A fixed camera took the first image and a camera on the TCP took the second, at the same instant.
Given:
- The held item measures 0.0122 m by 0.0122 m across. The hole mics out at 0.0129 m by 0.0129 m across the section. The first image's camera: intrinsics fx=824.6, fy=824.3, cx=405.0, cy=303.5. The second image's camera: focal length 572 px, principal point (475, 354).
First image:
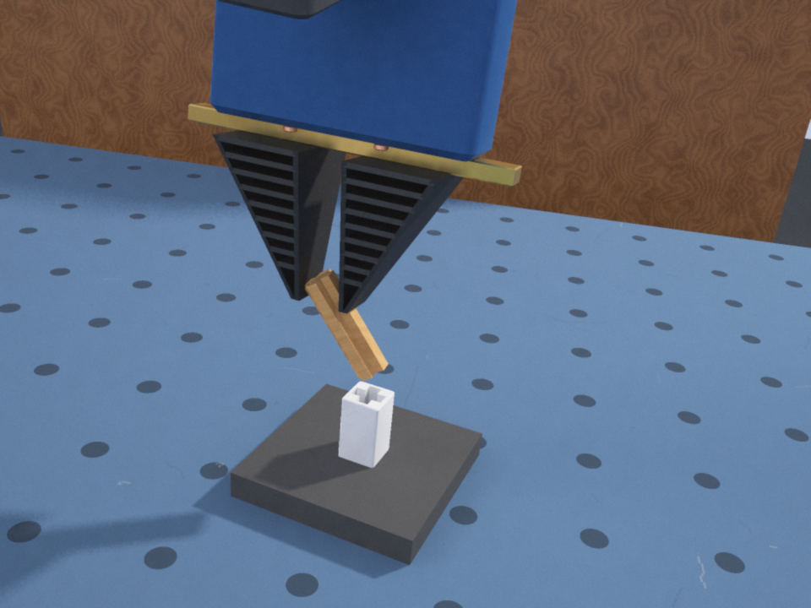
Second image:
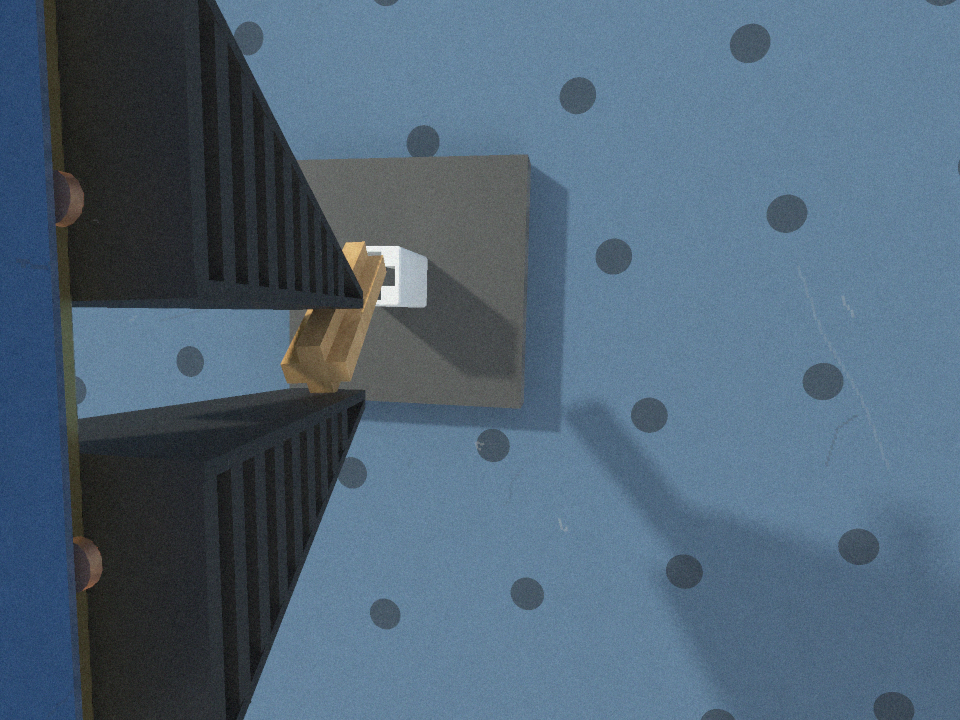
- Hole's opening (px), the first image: (368, 395)
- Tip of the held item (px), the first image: (373, 370)
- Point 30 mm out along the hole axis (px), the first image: (374, 327)
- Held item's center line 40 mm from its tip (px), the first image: (321, 282)
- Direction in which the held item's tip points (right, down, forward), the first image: [0.47, 0.83, 0.29]
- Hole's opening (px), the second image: (371, 275)
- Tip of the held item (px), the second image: (360, 264)
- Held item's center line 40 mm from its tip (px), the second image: (318, 365)
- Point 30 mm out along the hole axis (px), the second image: (322, 266)
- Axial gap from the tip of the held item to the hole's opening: 12 mm
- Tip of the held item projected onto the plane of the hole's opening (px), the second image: (377, 269)
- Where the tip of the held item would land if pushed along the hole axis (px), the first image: (370, 398)
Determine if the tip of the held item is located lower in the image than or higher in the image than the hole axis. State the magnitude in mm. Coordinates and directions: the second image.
Higher, 2 mm
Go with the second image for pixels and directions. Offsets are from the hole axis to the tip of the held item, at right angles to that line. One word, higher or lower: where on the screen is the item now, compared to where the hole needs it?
higher
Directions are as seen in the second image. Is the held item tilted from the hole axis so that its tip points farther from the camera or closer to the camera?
Farther
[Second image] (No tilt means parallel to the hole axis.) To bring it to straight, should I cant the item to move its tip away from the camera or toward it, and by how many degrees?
Tip toward the camera, 15.2°
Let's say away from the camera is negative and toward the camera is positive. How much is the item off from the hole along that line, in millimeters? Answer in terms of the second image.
+1 mm
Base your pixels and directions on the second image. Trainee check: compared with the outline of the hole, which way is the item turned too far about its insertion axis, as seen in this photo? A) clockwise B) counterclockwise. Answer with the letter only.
B
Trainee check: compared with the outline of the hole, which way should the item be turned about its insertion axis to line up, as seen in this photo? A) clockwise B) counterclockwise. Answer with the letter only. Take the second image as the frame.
A
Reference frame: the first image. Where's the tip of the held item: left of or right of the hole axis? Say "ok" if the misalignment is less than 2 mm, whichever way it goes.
ok
